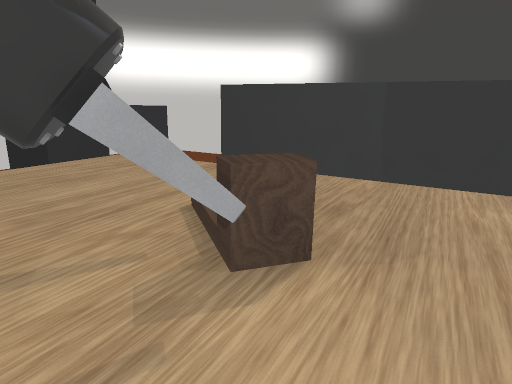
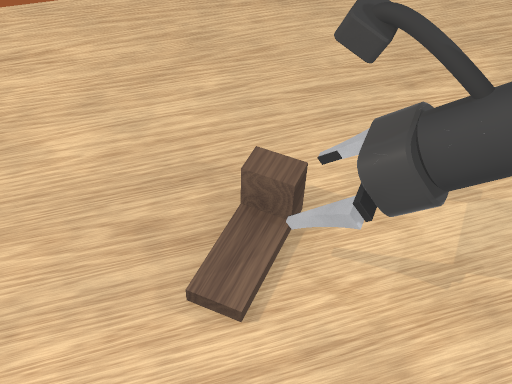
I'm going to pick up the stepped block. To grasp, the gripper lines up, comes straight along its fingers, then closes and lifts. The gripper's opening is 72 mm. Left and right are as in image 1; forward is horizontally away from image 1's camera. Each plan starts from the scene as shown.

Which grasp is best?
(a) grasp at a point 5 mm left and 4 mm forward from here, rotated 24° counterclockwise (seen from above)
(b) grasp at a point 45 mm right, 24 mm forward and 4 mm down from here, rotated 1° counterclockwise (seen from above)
(b)

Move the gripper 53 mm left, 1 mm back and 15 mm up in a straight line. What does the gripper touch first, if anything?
Nothing

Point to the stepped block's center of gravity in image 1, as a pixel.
(247, 209)

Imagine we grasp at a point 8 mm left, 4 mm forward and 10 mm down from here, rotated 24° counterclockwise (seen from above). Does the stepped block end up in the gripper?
No

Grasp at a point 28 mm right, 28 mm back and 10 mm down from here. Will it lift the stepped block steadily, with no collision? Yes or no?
No

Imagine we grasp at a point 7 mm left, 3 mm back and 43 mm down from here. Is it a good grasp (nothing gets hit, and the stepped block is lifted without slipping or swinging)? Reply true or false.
false

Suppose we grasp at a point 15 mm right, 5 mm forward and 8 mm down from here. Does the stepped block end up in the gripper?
Yes

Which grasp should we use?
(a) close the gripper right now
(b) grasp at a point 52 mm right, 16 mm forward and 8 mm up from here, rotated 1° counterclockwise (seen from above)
(b)

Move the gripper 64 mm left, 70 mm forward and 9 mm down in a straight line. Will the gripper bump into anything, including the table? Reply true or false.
false

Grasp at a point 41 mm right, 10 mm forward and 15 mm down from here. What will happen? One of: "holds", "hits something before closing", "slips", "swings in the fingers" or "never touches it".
holds

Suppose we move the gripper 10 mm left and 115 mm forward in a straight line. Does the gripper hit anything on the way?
Yes.

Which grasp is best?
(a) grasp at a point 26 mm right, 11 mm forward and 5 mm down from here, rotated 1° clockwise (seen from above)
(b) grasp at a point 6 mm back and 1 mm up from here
(a)

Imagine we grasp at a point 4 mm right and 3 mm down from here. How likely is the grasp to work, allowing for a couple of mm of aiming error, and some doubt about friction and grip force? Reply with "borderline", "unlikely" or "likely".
borderline
